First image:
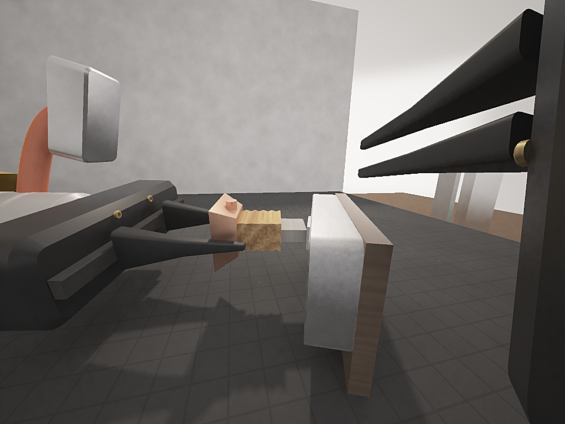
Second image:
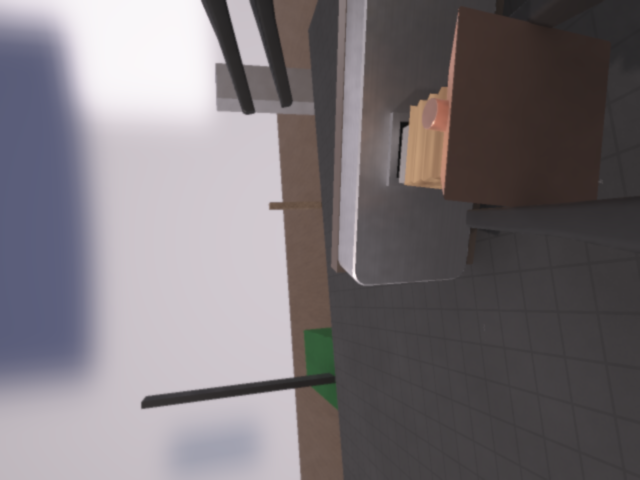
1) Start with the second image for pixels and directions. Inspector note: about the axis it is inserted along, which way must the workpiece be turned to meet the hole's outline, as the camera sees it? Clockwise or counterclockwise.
counterclockwise

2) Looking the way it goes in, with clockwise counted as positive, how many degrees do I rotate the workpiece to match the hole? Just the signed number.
-6

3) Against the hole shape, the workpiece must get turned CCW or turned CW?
CCW

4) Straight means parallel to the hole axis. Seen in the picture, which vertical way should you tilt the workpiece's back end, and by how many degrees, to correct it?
Down, 11°

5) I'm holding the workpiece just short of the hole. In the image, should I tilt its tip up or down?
Up

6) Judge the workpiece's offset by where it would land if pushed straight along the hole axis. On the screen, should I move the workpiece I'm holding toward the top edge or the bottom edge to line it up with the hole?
top
